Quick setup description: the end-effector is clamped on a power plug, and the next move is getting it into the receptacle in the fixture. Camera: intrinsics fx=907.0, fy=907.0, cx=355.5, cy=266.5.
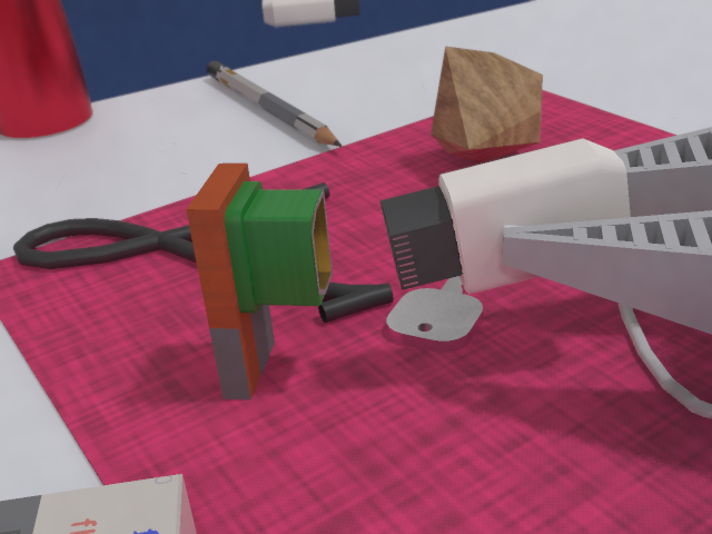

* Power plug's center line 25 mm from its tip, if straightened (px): (500, 252)
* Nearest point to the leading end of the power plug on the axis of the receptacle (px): (391, 248)
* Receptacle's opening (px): (321, 248)
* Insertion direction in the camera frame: [-0.98, -0.02, 0.18]
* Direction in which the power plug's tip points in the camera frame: [-0.97, 0.24, 0.02]
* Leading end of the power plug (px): (392, 250)
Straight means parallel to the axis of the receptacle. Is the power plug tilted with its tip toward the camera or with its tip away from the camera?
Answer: It's tilted 10° with its tip toward the camera.
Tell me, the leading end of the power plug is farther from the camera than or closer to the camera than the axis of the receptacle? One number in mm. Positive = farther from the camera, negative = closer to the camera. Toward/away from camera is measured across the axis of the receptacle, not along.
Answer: 1
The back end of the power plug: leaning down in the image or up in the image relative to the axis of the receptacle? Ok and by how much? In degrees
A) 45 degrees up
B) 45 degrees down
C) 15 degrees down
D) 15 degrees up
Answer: D
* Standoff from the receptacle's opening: 16 mm
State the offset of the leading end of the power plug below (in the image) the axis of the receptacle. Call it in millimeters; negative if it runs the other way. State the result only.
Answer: 0
